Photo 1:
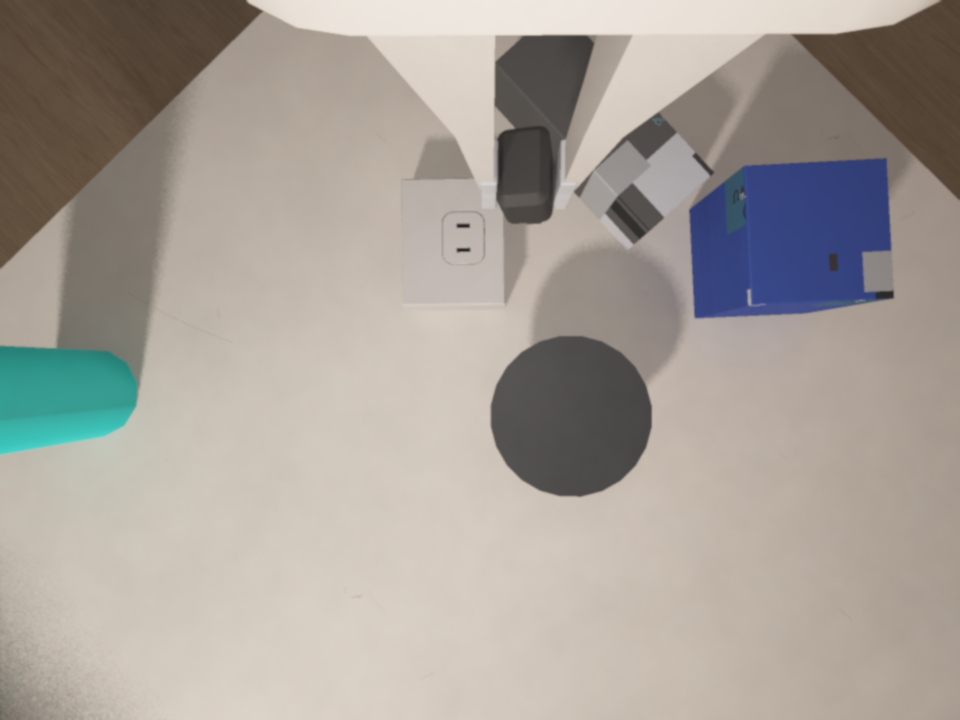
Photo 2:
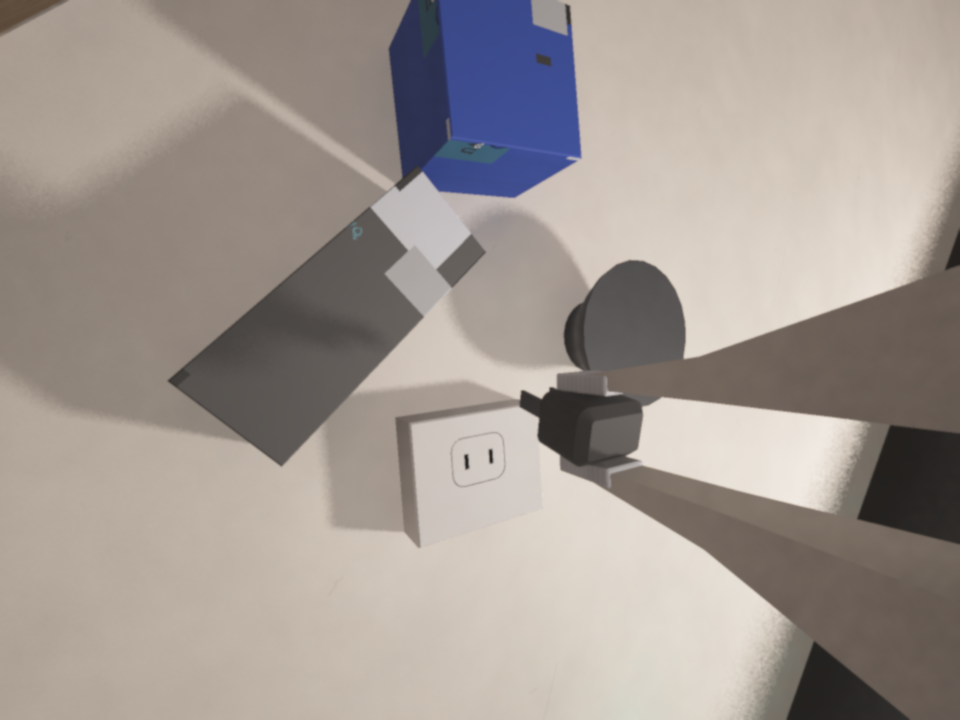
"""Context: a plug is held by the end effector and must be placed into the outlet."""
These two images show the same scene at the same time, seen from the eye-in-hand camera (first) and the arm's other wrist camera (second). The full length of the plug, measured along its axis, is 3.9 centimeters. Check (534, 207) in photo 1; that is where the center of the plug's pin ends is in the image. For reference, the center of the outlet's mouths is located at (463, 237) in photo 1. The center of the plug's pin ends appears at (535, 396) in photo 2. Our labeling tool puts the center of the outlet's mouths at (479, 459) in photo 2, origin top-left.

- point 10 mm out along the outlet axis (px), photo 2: (490, 464)
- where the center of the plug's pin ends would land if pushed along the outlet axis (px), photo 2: (477, 388)
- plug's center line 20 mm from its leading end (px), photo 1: (528, 187)
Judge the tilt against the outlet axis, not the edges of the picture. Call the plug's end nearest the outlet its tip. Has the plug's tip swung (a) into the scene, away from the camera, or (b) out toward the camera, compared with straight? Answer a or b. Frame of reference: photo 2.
b
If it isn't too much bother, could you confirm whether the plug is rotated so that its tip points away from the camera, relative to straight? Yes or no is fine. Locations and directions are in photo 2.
No
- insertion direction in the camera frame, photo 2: [-0.49, -0.02, 0.87]
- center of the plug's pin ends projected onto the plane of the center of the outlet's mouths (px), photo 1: (525, 239)
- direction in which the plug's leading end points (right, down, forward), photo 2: [-0.49, -0.23, 0.84]
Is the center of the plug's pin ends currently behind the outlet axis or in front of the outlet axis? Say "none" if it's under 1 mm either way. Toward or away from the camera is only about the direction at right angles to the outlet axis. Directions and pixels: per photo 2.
in front
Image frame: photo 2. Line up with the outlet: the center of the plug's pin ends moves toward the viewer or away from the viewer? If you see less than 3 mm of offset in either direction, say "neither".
away
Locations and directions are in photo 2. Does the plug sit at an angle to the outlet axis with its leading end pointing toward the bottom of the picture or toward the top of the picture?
up
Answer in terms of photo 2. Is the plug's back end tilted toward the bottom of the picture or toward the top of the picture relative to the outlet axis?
down
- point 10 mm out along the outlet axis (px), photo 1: (462, 231)
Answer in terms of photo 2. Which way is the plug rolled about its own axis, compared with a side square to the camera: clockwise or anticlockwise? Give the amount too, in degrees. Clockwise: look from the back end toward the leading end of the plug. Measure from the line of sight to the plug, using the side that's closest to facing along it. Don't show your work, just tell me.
anticlockwise, 26.7°
